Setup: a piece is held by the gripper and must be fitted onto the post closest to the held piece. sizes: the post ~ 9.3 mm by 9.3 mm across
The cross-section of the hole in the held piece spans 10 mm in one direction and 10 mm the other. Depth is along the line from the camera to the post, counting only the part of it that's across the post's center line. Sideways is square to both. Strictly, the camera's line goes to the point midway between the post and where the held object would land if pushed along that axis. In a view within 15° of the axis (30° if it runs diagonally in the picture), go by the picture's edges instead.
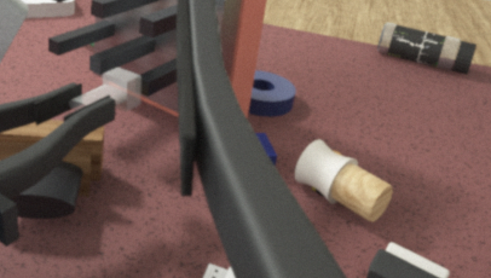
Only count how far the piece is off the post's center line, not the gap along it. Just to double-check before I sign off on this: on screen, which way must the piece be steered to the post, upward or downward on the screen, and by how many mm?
Downward, 4 mm
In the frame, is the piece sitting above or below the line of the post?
Above
